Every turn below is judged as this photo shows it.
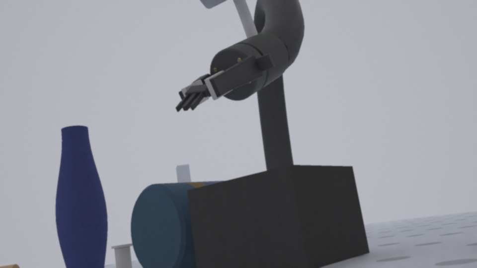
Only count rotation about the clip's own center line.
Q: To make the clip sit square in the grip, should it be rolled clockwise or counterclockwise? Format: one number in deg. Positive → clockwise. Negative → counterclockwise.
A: -12.5
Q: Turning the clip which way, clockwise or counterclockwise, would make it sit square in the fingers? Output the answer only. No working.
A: Counterclockwise
